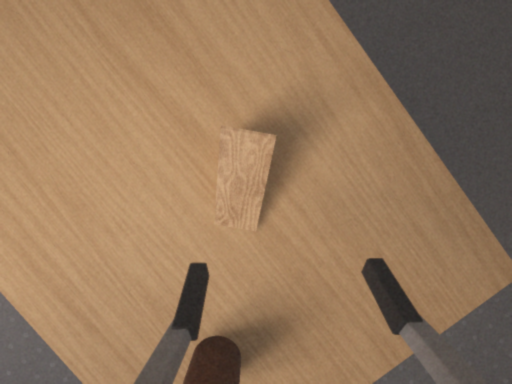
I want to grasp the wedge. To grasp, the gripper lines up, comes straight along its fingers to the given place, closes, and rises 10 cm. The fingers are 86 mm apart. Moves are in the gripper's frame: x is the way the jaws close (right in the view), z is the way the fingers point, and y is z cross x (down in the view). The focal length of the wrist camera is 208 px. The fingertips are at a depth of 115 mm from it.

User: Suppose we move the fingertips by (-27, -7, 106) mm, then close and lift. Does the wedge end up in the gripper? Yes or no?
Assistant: Yes

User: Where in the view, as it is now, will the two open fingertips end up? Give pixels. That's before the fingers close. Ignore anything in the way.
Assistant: (197, 170) and (287, 168)

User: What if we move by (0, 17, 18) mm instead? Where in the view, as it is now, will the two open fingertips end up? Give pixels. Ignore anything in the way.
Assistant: (216, 261) and (344, 258)

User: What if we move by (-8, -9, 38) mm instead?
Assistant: (203, 212) and (329, 209)
